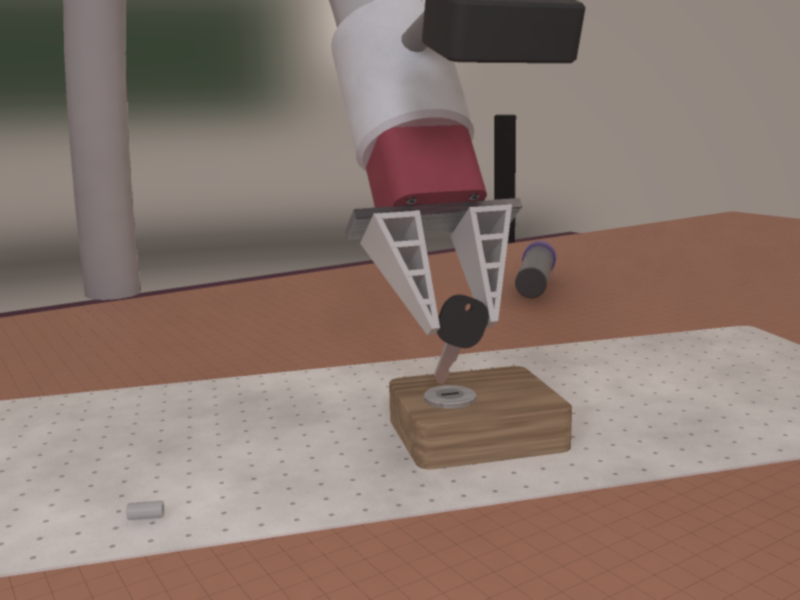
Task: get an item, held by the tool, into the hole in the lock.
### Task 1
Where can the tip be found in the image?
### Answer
(439, 383)

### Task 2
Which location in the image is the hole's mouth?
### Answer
(449, 393)

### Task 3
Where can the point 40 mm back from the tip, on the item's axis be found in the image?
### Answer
(467, 307)

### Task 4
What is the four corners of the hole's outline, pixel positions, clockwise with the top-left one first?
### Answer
(440, 393), (457, 392), (459, 393), (442, 395)

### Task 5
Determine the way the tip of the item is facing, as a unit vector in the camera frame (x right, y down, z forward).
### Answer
[-0.34, 0.94, 0.08]

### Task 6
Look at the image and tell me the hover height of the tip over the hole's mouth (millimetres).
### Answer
8 mm

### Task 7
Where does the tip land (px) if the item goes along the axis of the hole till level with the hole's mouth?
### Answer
(439, 398)

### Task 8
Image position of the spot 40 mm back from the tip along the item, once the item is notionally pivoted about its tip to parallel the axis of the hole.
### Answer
(438, 305)

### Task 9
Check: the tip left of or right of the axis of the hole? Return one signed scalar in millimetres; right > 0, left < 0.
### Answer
-5

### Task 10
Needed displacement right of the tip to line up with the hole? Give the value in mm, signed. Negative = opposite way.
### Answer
+5

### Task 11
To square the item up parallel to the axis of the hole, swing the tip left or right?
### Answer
Right

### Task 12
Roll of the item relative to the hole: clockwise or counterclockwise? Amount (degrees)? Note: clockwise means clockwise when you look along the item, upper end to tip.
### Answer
Can't tell exactly from this view: probably between 7° clockwise and 21° counterclockwise. I'd look again from closer, or from another side.

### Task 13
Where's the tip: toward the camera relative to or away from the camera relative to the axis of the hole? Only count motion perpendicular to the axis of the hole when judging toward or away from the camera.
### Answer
Toward

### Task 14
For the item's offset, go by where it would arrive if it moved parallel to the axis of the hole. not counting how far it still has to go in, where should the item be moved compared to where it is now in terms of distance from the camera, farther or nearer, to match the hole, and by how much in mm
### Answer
farther, 6 mm

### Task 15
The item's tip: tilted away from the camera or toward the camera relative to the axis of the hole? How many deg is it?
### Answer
Toward, 10°
